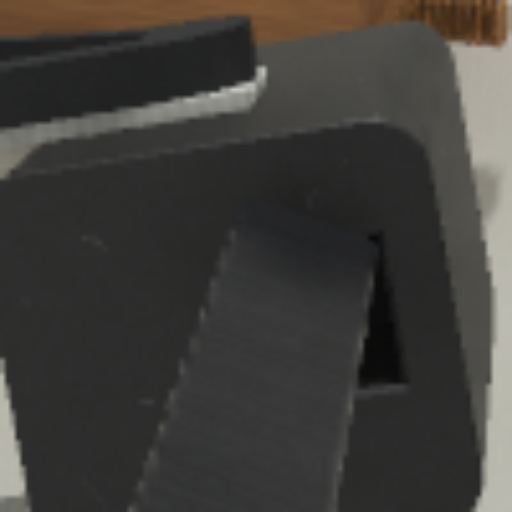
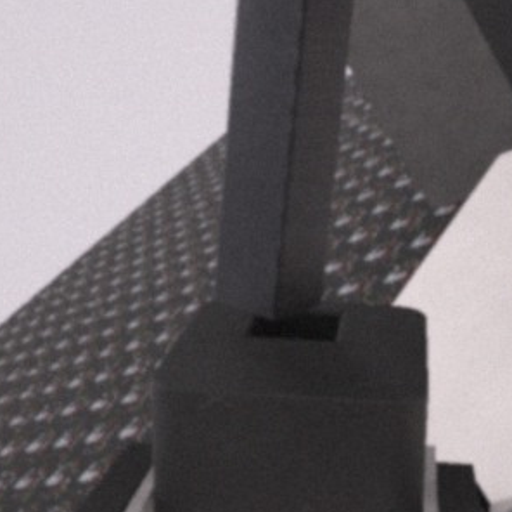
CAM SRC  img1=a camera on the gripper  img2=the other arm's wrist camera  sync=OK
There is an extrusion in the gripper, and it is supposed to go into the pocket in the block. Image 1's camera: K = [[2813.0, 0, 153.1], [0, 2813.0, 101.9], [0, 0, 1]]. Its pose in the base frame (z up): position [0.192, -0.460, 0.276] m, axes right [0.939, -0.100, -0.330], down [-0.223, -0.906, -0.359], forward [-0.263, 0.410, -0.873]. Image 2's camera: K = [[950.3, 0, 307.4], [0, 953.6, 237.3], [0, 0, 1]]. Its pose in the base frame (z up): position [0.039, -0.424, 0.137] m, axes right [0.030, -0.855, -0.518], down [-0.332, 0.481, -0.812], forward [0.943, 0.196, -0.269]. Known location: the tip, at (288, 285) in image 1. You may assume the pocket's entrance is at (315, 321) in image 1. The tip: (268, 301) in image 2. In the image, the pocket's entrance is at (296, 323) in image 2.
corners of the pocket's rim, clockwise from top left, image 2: (261, 308), (342, 312), (335, 340), (247, 335)
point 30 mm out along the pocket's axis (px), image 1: (275, 438)
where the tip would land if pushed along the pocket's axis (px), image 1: (291, 275)

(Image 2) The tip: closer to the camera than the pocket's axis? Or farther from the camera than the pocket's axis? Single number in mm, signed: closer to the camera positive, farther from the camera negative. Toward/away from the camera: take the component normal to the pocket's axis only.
+0.6

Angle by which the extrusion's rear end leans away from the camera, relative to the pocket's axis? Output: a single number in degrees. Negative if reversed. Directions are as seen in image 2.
-1
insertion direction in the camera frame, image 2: [-0.02, 0.97, 0.24]
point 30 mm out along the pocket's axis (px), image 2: (300, 80)

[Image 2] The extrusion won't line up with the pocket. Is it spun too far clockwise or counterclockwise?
It's spun 29° too far clockwise.
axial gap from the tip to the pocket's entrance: 3.1 mm

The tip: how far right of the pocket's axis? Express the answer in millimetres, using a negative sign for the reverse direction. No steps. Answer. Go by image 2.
-3.6
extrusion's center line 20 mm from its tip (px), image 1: (262, 382)
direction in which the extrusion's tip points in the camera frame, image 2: [-0.10, 0.96, 0.25]
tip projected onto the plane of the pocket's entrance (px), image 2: (268, 324)

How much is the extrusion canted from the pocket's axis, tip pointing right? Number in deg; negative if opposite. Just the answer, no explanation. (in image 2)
-5

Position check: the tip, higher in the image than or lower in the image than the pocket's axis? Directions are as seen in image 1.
higher

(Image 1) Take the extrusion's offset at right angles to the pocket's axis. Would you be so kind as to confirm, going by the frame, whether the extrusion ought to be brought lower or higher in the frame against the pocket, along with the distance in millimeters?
Lower, 3.2 mm
